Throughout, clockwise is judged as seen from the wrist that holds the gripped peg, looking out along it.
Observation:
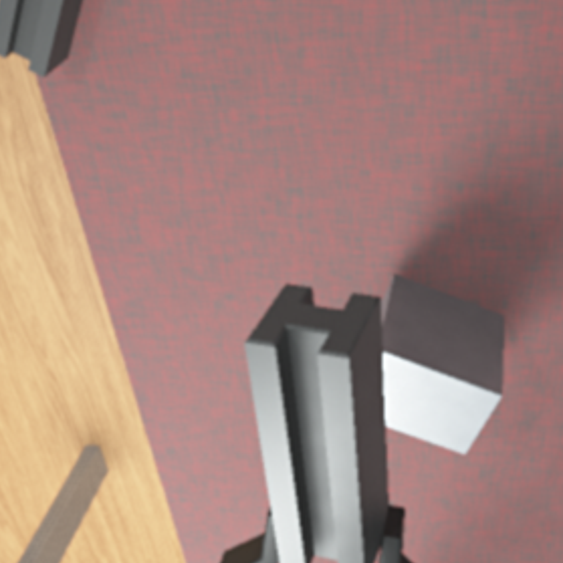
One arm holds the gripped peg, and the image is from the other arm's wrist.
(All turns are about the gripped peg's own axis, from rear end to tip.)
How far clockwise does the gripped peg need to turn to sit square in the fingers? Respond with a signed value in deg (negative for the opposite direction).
+8.6
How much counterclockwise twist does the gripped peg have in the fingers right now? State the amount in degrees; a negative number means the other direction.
+8.6
